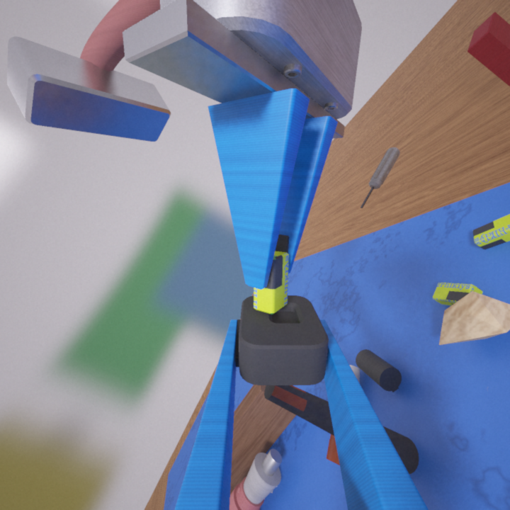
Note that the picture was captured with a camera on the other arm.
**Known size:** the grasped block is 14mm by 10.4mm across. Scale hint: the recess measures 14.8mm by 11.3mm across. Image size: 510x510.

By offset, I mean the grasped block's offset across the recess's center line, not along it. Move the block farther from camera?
No

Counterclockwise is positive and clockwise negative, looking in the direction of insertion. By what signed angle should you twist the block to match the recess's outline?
+35°

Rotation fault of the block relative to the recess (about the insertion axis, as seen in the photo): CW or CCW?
CW

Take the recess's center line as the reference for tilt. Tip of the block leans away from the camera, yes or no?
No

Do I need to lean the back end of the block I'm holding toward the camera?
Yes.

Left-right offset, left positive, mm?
6 mm

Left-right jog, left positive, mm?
-6 mm

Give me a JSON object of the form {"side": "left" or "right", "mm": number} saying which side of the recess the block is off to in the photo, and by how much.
{"side": "left", "mm": 6}
